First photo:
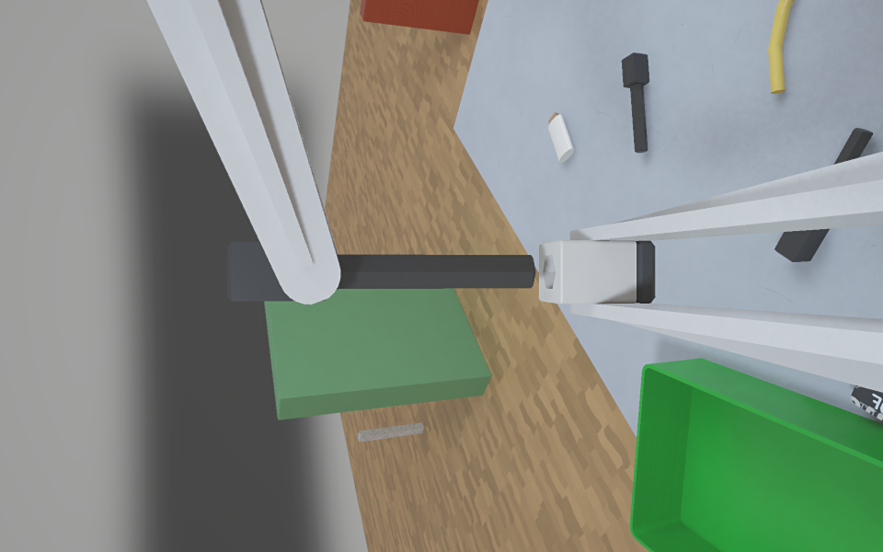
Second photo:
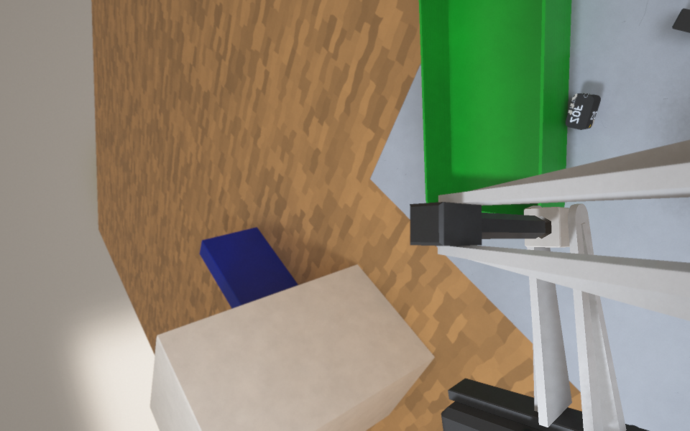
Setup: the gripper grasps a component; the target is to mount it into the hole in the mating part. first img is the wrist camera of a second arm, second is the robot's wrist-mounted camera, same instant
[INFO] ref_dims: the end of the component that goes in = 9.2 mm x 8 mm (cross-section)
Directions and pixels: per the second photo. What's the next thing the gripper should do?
It's lined up and straight, so guide it straight in.

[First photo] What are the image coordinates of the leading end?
(530, 271)

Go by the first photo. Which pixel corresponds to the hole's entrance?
(549, 272)

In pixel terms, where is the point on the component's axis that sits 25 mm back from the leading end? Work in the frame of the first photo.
(429, 271)

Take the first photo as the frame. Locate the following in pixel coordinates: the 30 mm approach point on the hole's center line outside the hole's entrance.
(427, 272)

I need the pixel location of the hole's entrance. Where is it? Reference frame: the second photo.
(541, 227)

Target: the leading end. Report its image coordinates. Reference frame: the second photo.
(536, 227)

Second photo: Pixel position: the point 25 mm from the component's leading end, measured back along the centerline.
(503, 226)

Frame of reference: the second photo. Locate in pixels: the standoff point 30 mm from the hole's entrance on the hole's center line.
(502, 226)

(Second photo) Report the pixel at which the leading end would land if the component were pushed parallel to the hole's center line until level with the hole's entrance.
(541, 227)

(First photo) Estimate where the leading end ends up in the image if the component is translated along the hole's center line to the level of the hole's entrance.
(549, 271)

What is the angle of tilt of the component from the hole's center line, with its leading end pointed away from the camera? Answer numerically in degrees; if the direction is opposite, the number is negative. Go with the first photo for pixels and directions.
0
